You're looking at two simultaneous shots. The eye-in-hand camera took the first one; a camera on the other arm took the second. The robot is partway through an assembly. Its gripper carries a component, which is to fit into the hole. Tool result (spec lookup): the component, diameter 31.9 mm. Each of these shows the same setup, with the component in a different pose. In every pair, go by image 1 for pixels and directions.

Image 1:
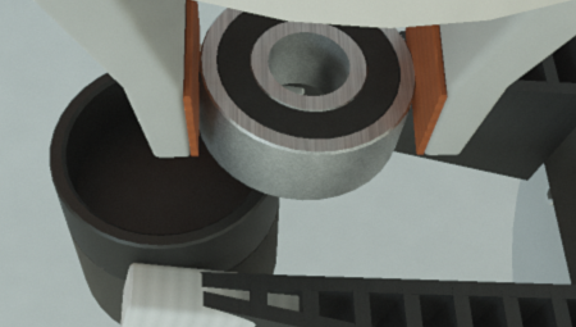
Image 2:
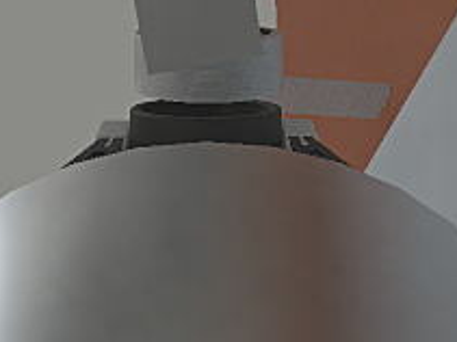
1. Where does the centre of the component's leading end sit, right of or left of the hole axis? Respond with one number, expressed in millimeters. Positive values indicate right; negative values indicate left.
21
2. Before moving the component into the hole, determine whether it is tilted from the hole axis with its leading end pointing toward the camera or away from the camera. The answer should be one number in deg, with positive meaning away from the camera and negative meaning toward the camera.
0
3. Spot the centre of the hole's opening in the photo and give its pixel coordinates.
[166, 144]
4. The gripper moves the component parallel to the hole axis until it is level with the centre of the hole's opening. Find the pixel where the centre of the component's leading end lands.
[296, 140]

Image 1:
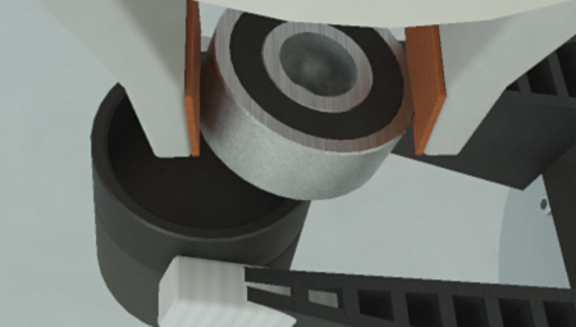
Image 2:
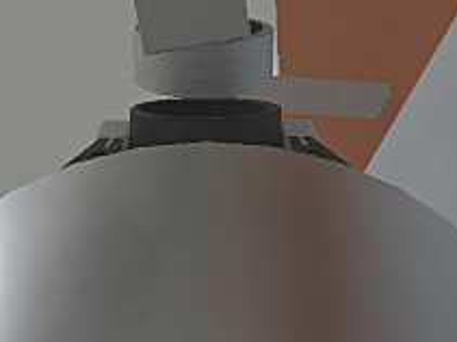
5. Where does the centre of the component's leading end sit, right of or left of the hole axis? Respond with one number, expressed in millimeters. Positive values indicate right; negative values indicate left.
12
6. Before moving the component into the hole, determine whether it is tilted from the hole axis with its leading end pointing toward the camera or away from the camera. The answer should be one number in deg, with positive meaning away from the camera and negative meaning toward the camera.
-2
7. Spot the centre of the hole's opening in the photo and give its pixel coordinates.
[208, 138]
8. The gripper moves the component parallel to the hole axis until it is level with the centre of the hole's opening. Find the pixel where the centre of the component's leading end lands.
[284, 144]

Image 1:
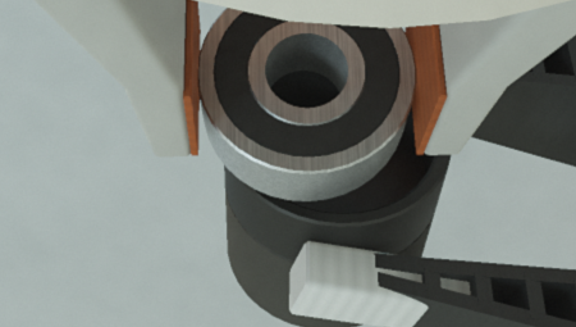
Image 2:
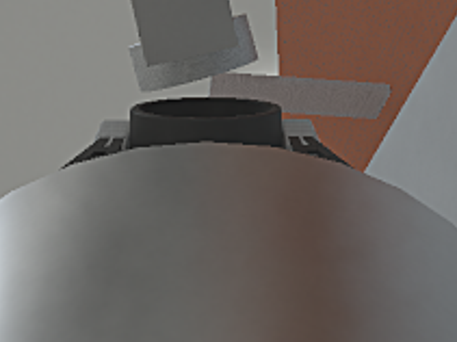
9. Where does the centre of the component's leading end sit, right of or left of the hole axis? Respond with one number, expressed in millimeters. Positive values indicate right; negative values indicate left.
-6
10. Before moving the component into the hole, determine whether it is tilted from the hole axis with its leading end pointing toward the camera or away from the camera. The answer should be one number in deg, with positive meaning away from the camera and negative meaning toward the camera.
15
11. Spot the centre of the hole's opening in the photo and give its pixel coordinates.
[337, 128]
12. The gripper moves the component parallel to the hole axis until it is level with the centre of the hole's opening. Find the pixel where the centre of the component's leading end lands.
[301, 134]

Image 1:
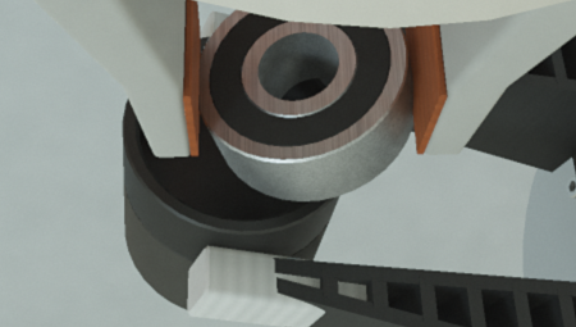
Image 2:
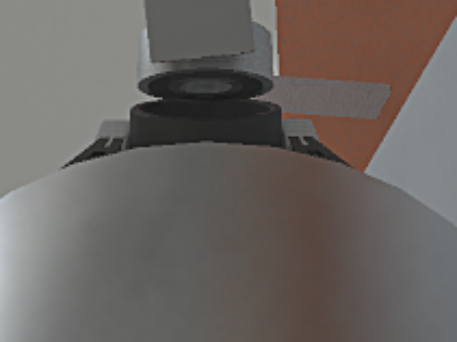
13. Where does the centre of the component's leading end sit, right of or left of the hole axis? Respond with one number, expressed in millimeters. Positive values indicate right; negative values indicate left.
11
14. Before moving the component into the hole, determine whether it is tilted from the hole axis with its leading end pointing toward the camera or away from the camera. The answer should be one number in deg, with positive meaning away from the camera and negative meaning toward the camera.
5
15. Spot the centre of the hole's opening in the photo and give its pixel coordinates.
[240, 126]
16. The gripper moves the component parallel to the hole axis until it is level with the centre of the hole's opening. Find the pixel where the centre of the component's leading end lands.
[307, 130]
